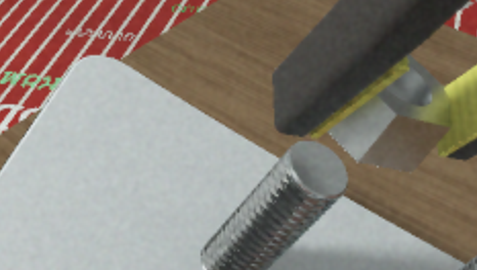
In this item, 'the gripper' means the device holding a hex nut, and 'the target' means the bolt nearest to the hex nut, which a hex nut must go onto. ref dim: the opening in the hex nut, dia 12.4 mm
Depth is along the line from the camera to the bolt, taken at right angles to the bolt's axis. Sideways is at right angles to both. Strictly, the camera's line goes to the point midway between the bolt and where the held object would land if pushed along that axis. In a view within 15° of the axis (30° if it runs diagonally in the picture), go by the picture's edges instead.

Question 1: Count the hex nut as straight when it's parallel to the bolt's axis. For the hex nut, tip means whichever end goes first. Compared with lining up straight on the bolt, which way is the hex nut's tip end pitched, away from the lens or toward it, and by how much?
Toward the lens, 10°
